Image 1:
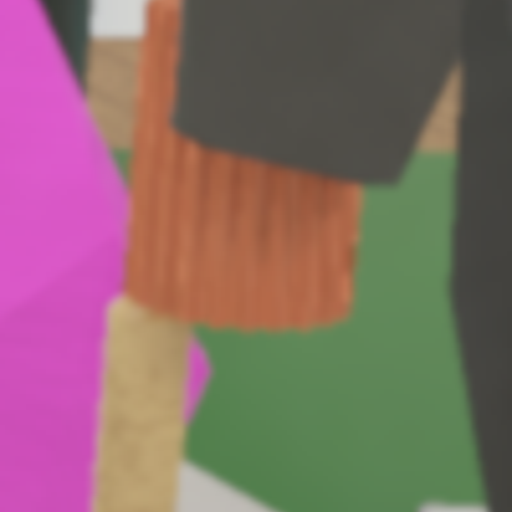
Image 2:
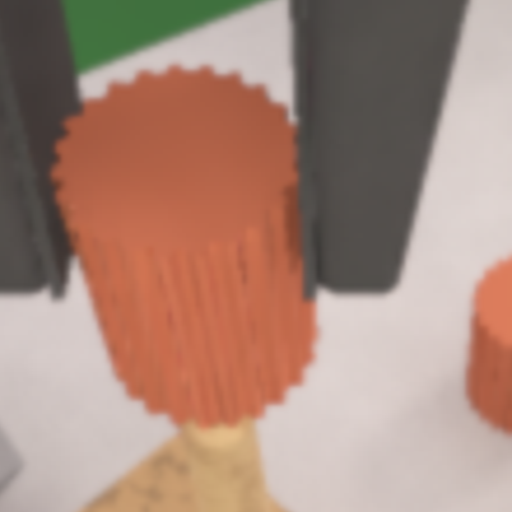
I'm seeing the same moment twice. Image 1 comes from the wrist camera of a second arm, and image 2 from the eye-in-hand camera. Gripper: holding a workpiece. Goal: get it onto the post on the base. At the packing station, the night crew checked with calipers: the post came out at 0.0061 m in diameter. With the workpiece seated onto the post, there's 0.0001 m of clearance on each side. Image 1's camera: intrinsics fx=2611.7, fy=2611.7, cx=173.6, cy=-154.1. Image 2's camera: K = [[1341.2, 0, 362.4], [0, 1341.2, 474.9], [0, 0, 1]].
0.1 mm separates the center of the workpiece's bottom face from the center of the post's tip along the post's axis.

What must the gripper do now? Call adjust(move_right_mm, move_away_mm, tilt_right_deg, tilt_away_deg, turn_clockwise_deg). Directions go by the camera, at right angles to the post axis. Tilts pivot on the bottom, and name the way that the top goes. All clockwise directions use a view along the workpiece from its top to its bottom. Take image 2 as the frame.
adjust(-1.1, -5.9, 0, 0, 0)
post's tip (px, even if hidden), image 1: (152, 296)
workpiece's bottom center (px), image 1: (235, 299)
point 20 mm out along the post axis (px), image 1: (175, 20)
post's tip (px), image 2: (213, 406)
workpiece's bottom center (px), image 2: (214, 340)
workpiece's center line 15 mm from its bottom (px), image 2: (189, 218)
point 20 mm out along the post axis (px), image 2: (177, 242)
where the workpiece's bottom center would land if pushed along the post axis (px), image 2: (214, 341)
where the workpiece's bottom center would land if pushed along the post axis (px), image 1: (235, 301)
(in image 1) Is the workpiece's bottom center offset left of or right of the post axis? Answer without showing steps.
right
